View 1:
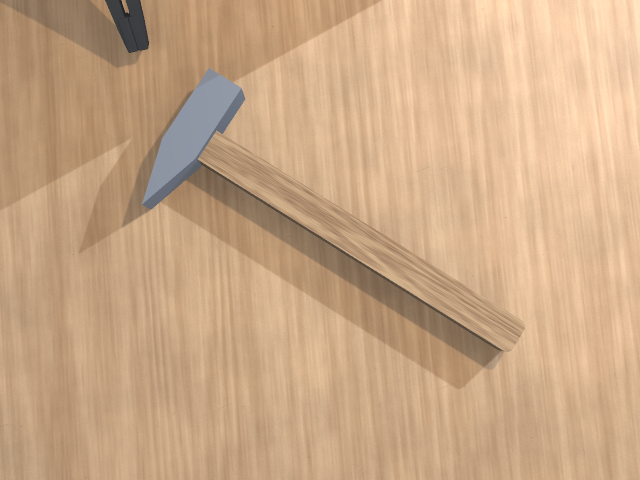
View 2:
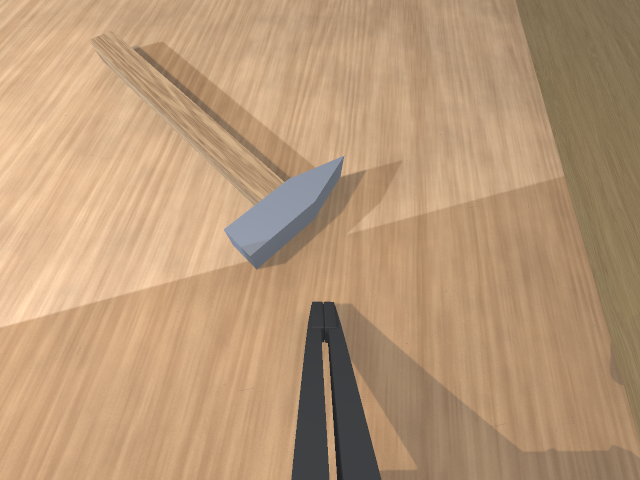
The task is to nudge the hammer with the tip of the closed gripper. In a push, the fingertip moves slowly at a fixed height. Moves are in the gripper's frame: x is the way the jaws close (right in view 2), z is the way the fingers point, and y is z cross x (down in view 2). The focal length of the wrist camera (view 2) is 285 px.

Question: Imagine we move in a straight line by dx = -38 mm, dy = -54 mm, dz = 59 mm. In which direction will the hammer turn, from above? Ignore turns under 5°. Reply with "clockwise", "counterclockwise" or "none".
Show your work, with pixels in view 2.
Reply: The push goes from [322, 308] to [271, 199].
In view 2, it goes mostly up.
The center of mass is at [268, 197].
The push's line passes through the center of mass.
Pushing up, through the center of mass, slides it with almost no turn.
Answer: none

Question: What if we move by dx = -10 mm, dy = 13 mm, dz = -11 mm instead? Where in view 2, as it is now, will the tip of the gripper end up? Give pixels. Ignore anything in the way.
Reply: [306, 337]
